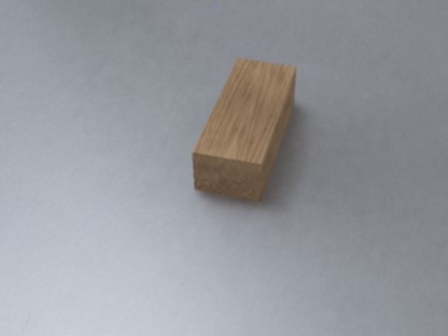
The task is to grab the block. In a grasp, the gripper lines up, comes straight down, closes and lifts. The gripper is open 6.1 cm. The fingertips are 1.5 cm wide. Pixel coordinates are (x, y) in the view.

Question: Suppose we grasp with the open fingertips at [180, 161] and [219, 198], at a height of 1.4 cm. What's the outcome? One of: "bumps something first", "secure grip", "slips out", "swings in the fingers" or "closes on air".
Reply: slips out
